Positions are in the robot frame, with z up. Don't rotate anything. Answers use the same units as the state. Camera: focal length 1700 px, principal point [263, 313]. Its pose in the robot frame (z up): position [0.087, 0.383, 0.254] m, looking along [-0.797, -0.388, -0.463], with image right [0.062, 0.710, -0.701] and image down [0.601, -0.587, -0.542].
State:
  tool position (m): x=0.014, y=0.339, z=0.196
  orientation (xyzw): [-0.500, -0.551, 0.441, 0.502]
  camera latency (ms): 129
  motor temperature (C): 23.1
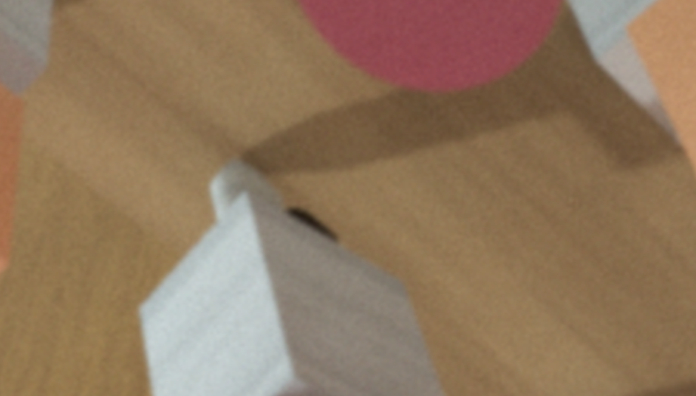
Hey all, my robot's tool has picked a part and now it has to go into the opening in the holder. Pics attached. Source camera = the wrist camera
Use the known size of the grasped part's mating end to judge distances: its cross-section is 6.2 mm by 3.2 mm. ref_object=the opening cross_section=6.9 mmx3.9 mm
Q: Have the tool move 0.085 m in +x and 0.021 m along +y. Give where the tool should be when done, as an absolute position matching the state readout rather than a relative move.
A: x=0.099, y=0.360, z=0.196
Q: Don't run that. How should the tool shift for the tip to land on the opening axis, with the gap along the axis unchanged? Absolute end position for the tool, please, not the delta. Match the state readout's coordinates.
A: x=0.014, y=0.338, z=0.187
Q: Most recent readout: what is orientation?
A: [-0.500, -0.551, 0.441, 0.502]
